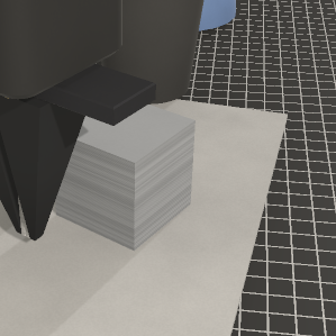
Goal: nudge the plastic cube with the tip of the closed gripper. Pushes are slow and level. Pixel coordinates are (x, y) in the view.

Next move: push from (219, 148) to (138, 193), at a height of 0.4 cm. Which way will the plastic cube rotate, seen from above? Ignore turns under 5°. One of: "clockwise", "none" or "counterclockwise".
none
